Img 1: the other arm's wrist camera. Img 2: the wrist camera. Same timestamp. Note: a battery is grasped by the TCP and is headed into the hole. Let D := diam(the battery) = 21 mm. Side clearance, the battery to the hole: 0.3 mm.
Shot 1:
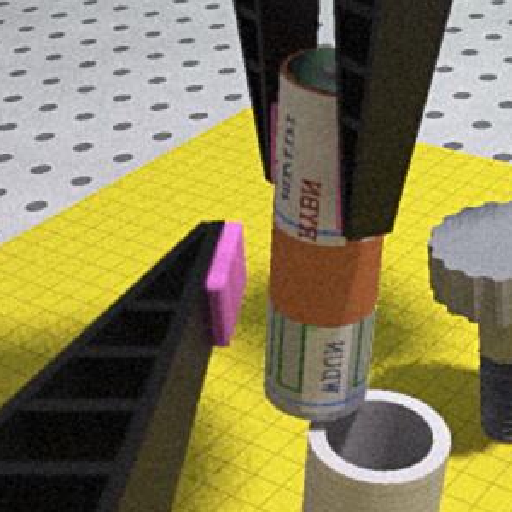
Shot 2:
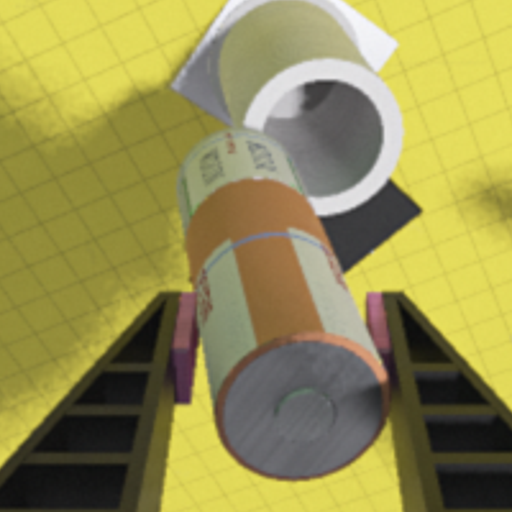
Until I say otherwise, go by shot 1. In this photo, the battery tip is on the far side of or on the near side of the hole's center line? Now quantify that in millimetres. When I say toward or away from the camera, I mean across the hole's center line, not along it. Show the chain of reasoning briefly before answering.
Shot 1: tip at (315, 388), hole at (379, 434)
Shot 2: tip at (237, 185), hole at (322, 139)
Let g be the gap along the axis, d the offset away from shot 1's camera, and s the offset to the right in shot 1
s ≈ -13.8 mm
In shot 1 it looks 7.6 mm out along the axis: 0.77 g + 0.64 d + 0.02 s = 7.6
In shot 2 it looks 0.1 mm out along the axis: 0.37 g - 0.8 d - 0.48 s = 0.1
Solving: g = 2.5 mm, d = 9.3 mm
So: far side, 9.3 mm
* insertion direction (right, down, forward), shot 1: [-0.11, 0.86, 0.50]
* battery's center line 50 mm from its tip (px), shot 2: (279, 327)
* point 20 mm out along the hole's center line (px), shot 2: (344, 182)
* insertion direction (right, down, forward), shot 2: [-0.14, -0.47, 0.87]
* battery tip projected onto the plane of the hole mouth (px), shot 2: (235, 179)
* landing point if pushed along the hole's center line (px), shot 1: (314, 398)
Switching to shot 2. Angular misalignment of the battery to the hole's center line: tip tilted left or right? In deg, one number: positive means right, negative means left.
0
